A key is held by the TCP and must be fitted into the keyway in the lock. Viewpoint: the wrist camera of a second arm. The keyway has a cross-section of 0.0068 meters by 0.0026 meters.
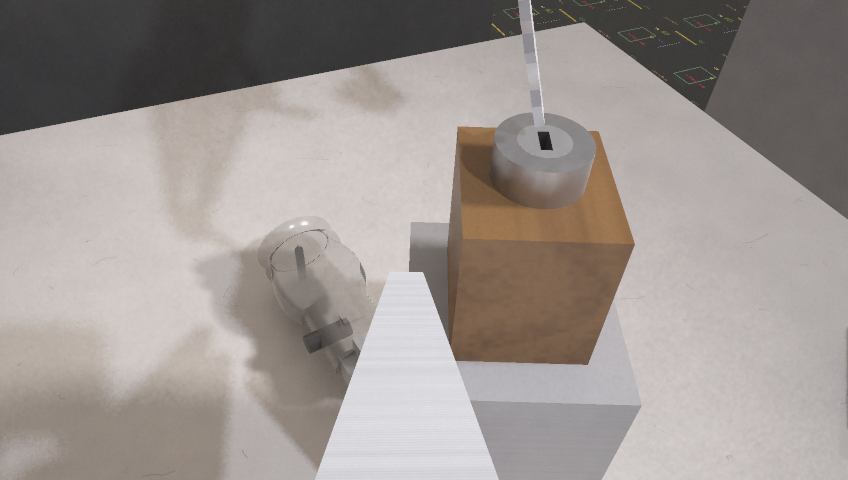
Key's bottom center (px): (539, 123)
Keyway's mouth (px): (545, 140)
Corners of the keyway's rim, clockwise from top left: (537, 131), (548, 131), (553, 150), (540, 150)
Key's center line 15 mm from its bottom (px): (531, 61)
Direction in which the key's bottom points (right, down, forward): [0.23, 0.68, 0.70]
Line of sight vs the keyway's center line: 55°
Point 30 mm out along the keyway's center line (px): (573, 6)
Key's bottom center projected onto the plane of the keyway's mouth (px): (536, 141)
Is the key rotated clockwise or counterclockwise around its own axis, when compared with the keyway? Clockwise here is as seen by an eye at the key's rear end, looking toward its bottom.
Clockwise
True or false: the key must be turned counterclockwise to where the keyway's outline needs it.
True
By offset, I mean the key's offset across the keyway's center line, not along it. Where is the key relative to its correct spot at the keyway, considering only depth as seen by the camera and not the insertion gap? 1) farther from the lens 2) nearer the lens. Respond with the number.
2
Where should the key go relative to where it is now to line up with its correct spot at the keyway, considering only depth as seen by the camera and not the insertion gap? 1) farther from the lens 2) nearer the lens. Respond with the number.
1
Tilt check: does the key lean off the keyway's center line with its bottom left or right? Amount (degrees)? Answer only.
15° right
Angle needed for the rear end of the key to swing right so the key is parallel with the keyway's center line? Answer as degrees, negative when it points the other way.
15
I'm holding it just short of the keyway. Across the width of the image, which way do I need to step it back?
To the right.
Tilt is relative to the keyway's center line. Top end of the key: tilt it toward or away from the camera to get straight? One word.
away
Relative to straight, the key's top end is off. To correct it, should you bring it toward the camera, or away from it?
away
